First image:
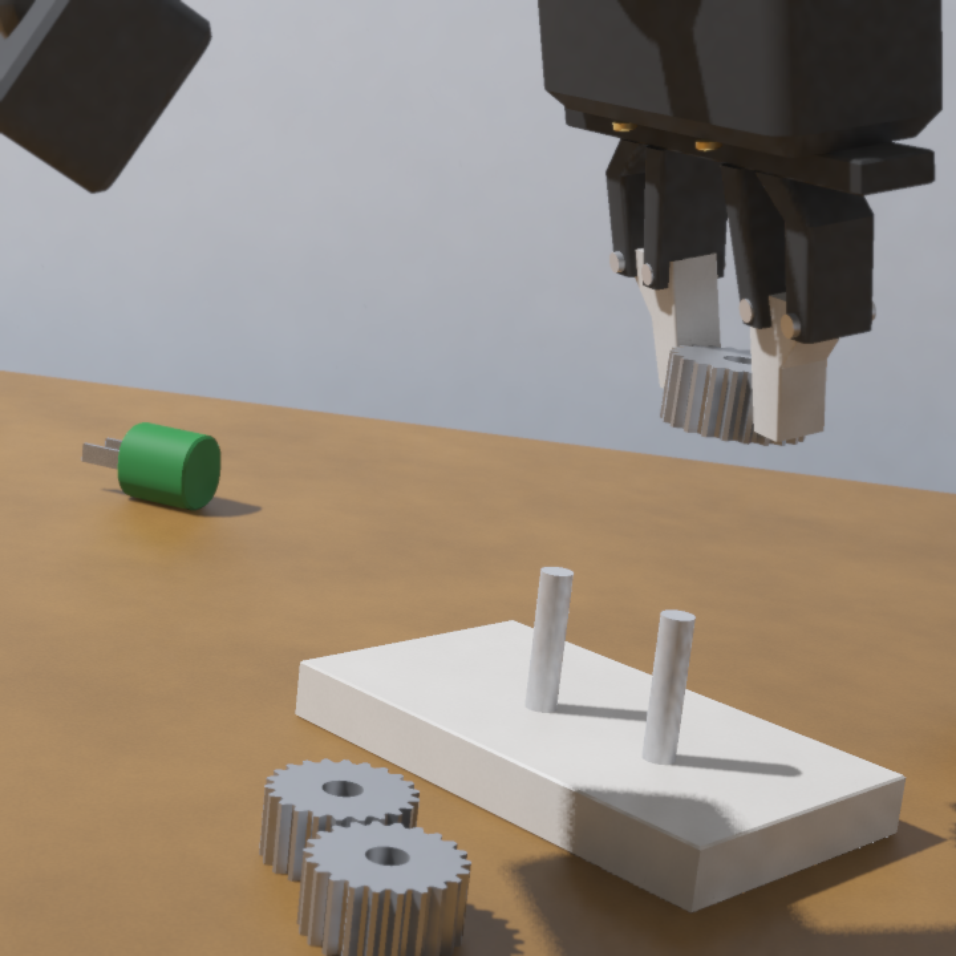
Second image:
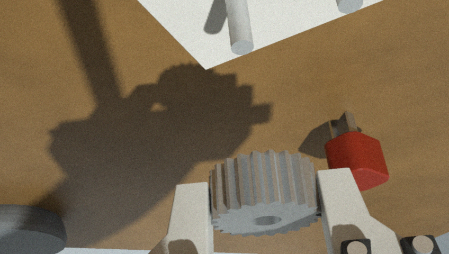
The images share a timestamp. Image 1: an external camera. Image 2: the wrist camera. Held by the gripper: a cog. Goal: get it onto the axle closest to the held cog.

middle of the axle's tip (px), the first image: (678, 615)
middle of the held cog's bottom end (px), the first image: (732, 427)
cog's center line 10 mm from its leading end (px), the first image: (739, 380)
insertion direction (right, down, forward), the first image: [-0.11, 0.97, 0.22]
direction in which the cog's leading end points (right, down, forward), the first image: [-0.13, 0.96, 0.24]
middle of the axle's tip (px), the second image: (242, 47)
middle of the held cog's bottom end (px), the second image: (261, 172)
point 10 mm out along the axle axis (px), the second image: (245, 73)
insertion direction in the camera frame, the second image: [-0.09, -0.86, 0.50]
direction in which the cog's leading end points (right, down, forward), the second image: [-0.06, -0.87, 0.49]
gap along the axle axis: 41 mm
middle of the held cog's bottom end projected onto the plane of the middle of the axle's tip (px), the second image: (245, 61)
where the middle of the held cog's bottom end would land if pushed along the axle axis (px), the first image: (706, 613)

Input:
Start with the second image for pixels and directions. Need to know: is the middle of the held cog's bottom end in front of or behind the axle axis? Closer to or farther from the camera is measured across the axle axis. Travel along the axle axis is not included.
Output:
behind

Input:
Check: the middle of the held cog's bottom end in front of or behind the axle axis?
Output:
behind

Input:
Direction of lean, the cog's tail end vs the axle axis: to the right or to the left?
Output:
left

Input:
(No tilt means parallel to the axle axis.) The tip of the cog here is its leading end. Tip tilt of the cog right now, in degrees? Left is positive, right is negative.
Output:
-2°

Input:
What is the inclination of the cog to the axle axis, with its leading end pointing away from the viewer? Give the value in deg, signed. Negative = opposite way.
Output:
-1

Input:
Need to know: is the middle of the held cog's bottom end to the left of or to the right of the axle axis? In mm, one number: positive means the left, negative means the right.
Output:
0

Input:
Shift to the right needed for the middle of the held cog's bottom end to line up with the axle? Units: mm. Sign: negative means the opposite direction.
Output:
0

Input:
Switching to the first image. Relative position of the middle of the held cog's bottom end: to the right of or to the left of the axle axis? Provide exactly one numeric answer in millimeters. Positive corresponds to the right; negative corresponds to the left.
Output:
+6

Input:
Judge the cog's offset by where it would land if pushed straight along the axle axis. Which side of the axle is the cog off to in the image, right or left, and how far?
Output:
Right, 6 mm

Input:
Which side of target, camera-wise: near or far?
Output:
Far.
